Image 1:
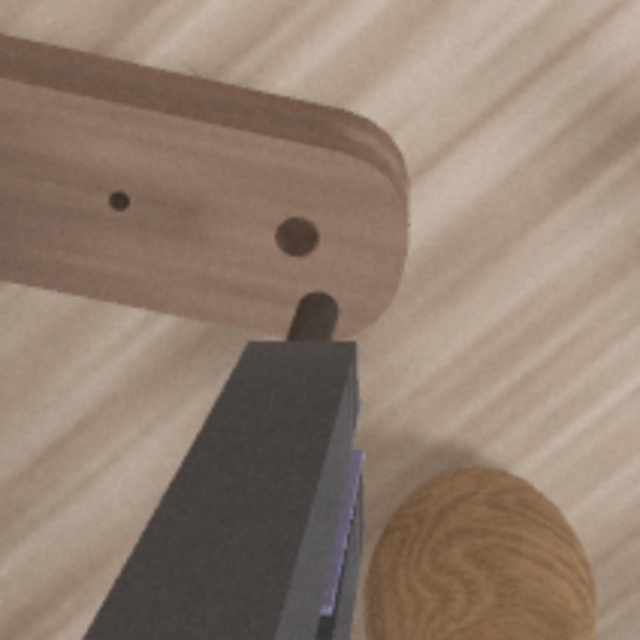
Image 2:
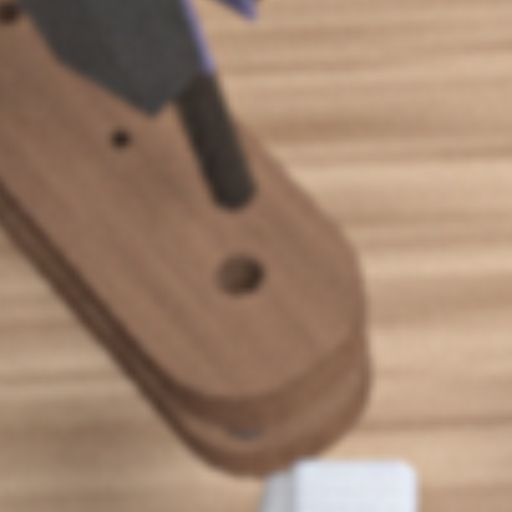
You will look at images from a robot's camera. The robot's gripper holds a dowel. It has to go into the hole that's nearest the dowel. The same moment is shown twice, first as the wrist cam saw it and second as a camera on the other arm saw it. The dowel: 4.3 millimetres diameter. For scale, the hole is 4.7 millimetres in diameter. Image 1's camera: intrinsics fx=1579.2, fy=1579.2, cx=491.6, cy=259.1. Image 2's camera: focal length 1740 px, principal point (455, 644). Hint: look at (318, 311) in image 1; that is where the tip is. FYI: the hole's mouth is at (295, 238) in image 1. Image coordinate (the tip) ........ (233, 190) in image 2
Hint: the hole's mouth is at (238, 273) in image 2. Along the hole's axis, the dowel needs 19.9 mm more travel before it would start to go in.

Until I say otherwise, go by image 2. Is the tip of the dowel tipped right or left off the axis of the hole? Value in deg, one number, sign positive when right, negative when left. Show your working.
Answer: Tip at (233, 190)
10 mm back along its center line: (207, 122)
If it were straight, that would be at (219, 123)
The difference has a component of 11.5 px left
At about 12.16 px/mm, that's 11.5 / 12.16 = 0.9 mm
Its back end leans asin(0.9 / 10) = 5° that way, so its tip points right
Answer: 5

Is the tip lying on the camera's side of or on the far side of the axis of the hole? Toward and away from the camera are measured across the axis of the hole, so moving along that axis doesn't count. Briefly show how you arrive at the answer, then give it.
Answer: Image 2: tip at (233, 190), hole at (238, 273)
Image 1: tip at (318, 311), hole at (295, 238)
Let g be the gap along the axis, d the offset away from image 2's camera, and s the offset to the right in image 2
s ≈ 1.1 mm
In image 2 it looks 7.1 mm out along the axis: 0.51 g + 0.86 d - 0.01 s = 7.1
In image 1 it looks 6.8 mm out along the axis: 0.31 g - 0.44 d - 0.84 s = 6.8
Solving: g = 19.9 mm, d = -3.5 mm
Answer: camera's side
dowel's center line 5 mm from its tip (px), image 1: (311, 331)
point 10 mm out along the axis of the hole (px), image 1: (290, 266)
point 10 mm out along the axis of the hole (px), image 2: (226, 219)
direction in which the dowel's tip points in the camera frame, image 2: [0.09, 0.31, 0.95]
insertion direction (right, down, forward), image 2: [-0.01, 0.31, 0.95]
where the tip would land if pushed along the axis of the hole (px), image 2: (256, 301)
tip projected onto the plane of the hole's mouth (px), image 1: (326, 249)

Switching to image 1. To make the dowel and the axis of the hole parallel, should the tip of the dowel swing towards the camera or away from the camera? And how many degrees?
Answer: away, 4 degrees

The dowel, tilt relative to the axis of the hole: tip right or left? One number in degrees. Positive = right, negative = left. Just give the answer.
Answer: 4
